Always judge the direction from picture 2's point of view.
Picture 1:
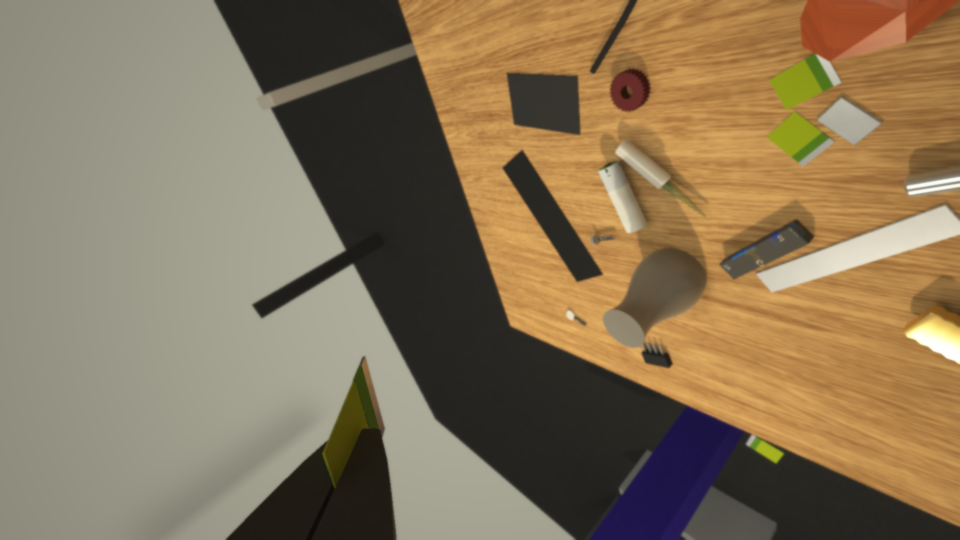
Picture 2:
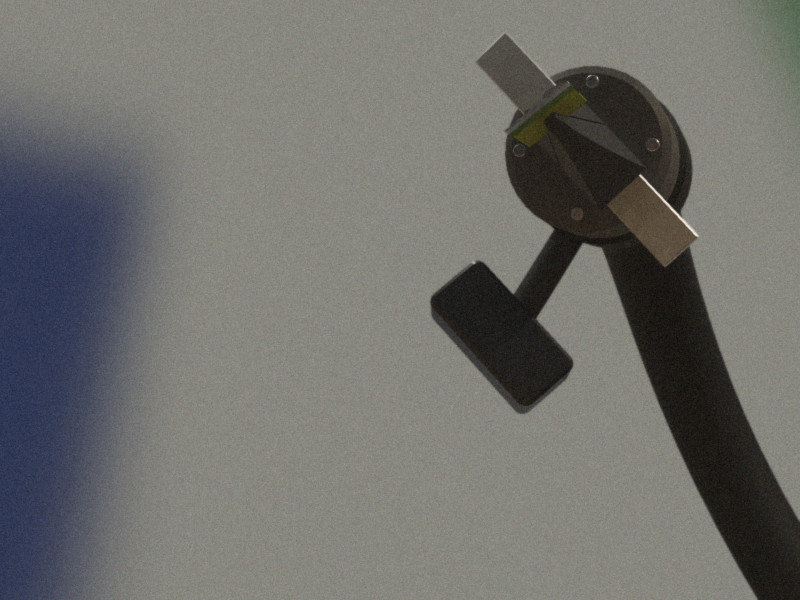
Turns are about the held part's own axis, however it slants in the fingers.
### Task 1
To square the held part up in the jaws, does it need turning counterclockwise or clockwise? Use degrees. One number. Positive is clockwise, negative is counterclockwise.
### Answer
-5.7
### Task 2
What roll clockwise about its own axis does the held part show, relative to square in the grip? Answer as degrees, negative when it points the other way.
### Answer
5.7
